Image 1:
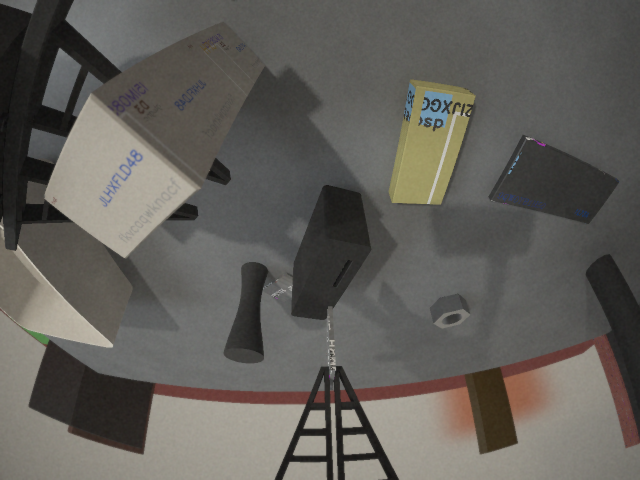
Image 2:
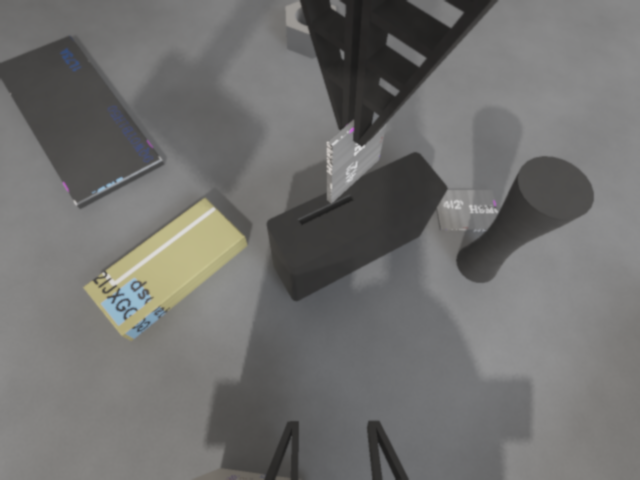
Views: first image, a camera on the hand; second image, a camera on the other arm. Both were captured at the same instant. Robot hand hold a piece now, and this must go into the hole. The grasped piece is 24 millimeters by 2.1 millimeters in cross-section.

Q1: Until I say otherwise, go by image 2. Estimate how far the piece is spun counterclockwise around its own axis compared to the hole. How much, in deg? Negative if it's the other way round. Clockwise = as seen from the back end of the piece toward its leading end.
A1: 16
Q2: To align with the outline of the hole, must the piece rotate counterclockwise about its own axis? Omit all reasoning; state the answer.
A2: no
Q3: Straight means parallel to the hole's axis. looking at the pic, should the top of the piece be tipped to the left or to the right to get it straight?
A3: right
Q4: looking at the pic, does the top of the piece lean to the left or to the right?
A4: left
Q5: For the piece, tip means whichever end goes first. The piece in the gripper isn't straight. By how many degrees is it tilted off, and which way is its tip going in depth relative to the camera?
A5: 4°, tip away from the camera
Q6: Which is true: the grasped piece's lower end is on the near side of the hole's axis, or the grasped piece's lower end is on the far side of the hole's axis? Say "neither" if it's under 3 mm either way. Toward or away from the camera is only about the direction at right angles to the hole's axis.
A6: neither
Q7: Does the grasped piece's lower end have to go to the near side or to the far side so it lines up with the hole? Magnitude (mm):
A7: far side, 1.7 mm
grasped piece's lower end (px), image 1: [329, 320]
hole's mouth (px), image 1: [341, 274]
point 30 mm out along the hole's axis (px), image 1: [345, 325]
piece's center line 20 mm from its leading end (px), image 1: [330, 356]
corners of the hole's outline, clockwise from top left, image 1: [348, 260], [352, 261], [336, 287], [332, 287]
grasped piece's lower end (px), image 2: [353, 179]
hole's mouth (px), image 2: [326, 209]
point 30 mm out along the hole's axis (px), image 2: [331, 164]
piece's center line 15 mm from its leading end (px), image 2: [356, 154]
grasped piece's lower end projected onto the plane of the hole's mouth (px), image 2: [346, 216]
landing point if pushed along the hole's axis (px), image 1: [327, 278]
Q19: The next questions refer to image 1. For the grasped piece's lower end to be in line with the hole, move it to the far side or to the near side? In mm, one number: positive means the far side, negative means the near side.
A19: -2.7
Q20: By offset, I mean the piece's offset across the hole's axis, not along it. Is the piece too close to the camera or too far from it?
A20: Too far
